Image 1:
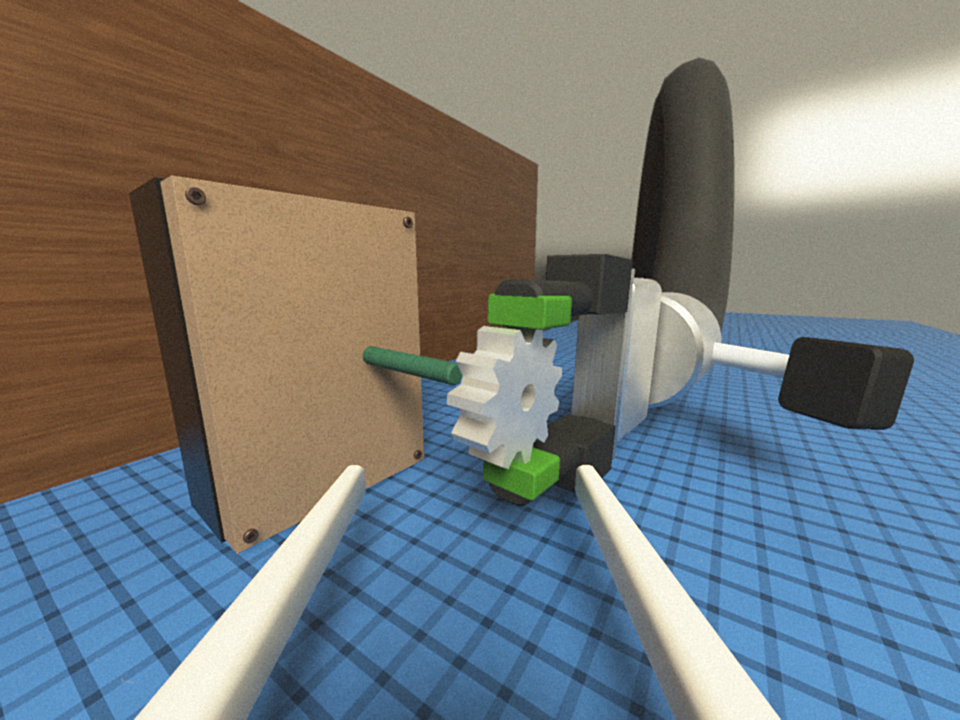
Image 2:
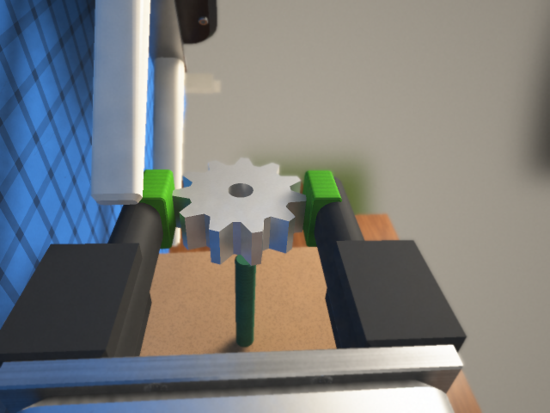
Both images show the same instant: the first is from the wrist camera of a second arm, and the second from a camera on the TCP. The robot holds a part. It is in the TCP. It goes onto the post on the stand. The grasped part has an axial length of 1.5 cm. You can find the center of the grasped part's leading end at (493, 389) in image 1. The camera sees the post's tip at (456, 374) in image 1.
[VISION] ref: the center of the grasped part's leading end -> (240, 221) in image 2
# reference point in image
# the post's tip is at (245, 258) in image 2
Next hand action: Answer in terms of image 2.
Move the part 2.1 mm right and 0.9 mm towards the camera. Then guide it straight on.
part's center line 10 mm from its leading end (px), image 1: (516, 394)
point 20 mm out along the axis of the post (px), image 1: (495, 383)
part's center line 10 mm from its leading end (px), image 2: (240, 201)
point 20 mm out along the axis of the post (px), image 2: (245, 222)
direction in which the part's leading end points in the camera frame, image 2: [-0.05, 0.80, 0.59]
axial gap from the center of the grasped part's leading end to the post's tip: 19.8 mm
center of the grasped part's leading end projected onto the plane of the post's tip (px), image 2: (240, 257)
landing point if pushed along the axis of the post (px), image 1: (454, 379)
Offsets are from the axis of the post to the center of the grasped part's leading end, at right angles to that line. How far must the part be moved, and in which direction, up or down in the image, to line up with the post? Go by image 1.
2.2 mm up
